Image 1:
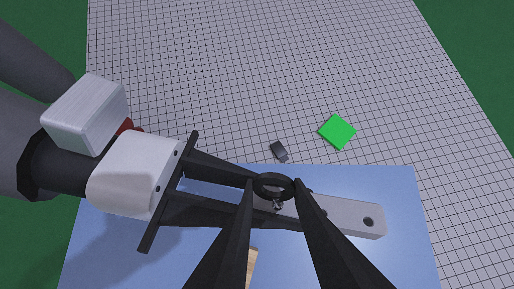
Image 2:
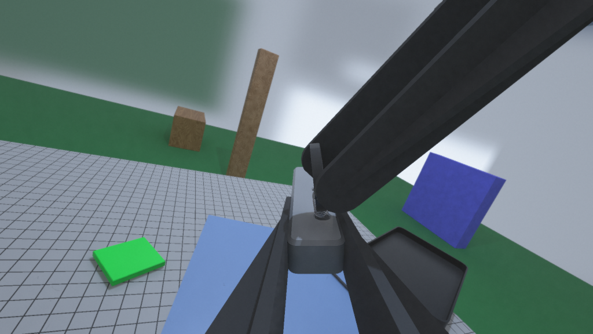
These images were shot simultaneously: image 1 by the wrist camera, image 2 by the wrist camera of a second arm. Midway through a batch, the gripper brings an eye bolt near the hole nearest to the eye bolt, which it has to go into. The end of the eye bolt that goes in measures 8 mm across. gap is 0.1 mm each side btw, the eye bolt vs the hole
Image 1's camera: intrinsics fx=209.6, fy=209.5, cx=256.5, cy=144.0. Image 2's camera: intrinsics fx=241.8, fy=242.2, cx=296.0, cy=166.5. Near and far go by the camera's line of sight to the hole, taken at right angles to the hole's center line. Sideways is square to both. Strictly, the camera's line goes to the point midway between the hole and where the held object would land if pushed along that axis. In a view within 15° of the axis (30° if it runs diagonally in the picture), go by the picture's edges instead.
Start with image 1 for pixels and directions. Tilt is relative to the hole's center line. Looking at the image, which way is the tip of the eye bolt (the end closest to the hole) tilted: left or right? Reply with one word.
right
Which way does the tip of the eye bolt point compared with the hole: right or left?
Right
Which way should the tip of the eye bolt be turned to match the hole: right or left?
Left
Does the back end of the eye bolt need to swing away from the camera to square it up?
No
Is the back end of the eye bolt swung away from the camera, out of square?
Yes
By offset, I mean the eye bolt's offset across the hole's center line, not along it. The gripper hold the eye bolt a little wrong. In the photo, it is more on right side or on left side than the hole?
Right side
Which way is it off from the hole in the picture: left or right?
Right
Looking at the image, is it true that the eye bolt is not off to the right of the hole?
No
